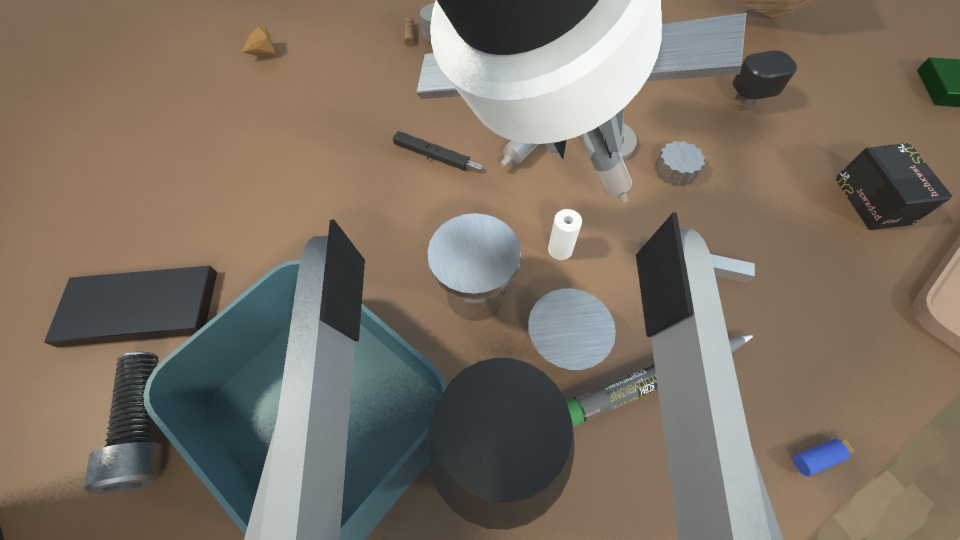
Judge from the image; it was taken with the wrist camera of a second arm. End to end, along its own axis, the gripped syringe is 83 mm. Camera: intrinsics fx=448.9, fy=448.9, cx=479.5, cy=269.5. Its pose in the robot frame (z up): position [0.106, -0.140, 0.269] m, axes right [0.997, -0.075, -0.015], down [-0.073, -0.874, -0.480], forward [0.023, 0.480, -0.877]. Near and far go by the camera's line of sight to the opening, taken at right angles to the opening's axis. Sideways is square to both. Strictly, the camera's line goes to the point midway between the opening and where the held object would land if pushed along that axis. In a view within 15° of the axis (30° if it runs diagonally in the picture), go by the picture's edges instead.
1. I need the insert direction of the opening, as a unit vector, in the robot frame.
[0.00, 0.00, -1.00]

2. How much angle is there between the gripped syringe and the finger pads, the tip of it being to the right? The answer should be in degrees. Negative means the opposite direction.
+14.3

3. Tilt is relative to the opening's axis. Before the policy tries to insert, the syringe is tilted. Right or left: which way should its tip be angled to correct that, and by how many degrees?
Left, 32.6 degrees

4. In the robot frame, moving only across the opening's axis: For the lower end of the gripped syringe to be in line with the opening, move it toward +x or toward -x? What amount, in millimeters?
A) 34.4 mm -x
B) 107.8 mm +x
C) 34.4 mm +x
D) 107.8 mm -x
A

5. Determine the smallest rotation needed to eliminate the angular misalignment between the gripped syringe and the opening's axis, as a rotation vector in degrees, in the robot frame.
[15, 29, 0]

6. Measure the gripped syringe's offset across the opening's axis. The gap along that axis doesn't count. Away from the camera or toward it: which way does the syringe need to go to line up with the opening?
toward

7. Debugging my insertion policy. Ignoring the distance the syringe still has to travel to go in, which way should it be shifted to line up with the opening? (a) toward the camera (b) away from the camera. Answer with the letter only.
a

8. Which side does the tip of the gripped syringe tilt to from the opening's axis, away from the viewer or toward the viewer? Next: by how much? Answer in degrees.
toward, 0.1 degrees

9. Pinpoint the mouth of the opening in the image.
(568,219)

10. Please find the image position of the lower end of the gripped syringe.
(624,200)

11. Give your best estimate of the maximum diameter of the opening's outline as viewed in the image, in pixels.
10 px

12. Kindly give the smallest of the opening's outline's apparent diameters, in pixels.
8 px

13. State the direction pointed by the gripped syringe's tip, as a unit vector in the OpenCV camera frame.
[0.51, 0.58, 0.63]

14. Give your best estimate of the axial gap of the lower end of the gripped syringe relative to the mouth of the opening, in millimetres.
8.7 mm

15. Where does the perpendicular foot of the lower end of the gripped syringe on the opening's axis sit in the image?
(570,211)

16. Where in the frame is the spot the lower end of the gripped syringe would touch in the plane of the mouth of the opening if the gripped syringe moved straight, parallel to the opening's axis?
(620,208)
